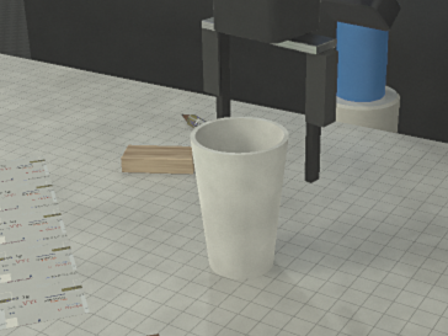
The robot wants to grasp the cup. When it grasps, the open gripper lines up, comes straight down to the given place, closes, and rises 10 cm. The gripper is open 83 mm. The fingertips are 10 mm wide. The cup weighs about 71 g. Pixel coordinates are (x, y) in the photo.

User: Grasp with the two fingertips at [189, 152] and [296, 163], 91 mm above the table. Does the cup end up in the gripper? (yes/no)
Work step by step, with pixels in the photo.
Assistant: Way in: clear.
The fingers overlap it by 19 mm from their tips.
Width at the pads: 71 mm
Once gripped, the pads press on it head-on.
Weight: about 71 g
Center of mass: [240, 202], 0 mm horizontally from the middle of where it's gripped
The pads can hold that.
Answer: yes
